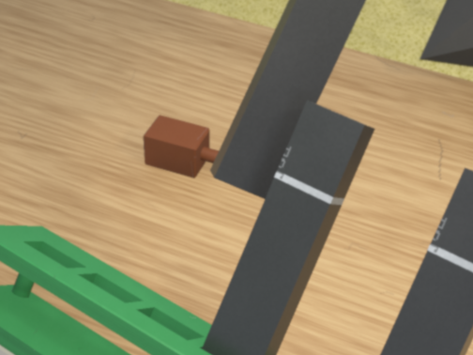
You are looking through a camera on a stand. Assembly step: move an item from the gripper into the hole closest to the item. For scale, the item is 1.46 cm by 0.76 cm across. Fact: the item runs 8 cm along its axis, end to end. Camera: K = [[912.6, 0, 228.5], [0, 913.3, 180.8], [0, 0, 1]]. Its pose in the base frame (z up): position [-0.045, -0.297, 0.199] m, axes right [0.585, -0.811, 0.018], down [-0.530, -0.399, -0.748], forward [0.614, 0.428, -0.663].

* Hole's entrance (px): (170, 323)
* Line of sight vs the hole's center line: 73°
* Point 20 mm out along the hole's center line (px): (201, 247)
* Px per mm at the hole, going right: 4.2
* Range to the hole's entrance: 22.2 cm
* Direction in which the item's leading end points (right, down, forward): [-0.42, 0.89, 0.17]
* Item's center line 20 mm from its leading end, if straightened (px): (272, 107)
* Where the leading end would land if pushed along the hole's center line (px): (181, 323)
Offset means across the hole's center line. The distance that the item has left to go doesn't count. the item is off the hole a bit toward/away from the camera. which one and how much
away, 3 mm
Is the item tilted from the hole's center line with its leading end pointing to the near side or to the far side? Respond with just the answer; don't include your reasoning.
Far side
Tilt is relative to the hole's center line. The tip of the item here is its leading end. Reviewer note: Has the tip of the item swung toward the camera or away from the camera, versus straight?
The tip has swung 2° away from the camera.
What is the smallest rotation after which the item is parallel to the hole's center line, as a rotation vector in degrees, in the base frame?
[-2, 1, 2]
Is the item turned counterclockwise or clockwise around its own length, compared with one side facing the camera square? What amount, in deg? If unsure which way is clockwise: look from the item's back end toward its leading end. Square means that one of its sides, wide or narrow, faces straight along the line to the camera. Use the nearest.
14° counterclockwise
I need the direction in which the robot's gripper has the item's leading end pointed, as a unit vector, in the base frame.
[-0.61, 0.06, -0.79]
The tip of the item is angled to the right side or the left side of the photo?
It is angled to the left side.
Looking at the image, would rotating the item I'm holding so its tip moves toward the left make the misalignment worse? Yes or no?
Yes
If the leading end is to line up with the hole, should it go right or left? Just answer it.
Left
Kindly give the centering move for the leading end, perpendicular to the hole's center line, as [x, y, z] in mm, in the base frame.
[-3.0, 1.0, 2.4]
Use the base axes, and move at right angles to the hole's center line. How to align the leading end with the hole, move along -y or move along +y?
+y
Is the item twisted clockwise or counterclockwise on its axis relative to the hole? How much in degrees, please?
39° counterclockwise
